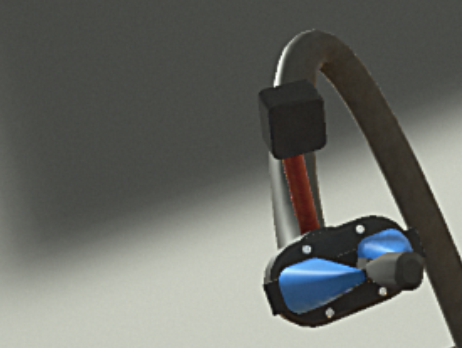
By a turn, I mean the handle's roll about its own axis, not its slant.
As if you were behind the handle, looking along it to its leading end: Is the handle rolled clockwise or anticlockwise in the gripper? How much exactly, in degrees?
27° anticlockwise
